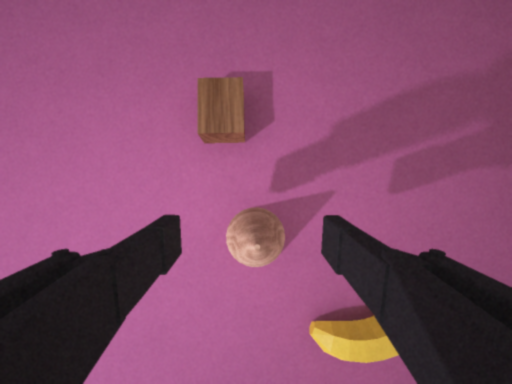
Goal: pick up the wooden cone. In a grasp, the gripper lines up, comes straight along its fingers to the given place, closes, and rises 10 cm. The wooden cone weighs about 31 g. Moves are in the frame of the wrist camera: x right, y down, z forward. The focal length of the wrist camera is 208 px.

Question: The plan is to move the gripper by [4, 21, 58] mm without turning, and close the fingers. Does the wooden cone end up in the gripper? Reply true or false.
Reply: true

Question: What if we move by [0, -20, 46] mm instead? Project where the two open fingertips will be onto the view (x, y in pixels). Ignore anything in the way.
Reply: [200, 200] and [304, 200]

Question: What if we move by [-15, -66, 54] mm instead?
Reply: [186, 146] and [285, 147]

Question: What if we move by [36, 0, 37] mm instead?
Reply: [243, 225] and [352, 225]

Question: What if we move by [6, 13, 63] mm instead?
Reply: [212, 235] and [307, 235]
